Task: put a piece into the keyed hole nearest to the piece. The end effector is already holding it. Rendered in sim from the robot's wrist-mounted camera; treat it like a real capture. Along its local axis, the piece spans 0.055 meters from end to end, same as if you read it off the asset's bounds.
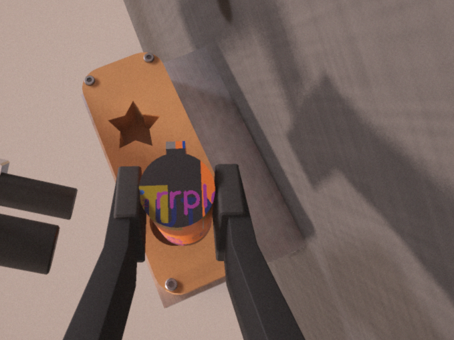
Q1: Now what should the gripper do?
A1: Swing the piece's back end 2° right, pivoting on its tip. Turn it 22° counterclockwise, as seen from its back end. Move the piece 4.5 mm left and 3.3 mm up in the image. Then guide it straight in.
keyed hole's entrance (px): [174, 220]
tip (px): [184, 218]
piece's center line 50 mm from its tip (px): [177, 192]
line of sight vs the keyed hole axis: 10°
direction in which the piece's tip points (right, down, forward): [0.08, 0.29, 0.95]
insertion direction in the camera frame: [0.04, 0.32, 0.95]
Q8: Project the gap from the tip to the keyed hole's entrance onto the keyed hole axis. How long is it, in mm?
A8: Unclear when looking along the axis: probably 16 to 38 mm. A look from the side would help.
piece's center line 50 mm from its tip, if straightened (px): [184, 187]
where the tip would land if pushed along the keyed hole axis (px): [184, 227]
